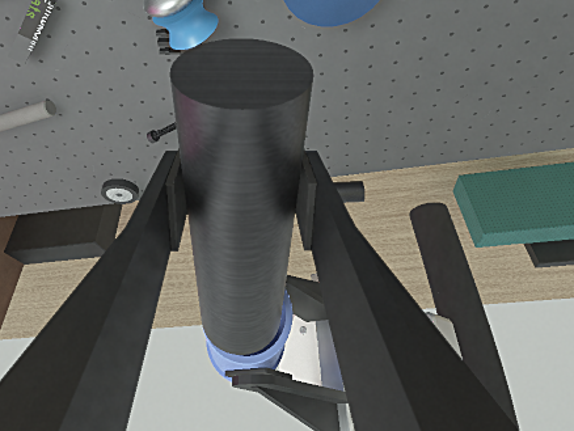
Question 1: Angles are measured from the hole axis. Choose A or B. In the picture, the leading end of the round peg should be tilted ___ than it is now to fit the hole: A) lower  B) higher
B
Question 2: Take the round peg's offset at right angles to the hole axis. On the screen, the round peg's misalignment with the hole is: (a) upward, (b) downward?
(b) downward
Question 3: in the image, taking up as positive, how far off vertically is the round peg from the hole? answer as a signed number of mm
-2 mm
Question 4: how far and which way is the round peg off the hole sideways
2 mm left
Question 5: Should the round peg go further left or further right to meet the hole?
right
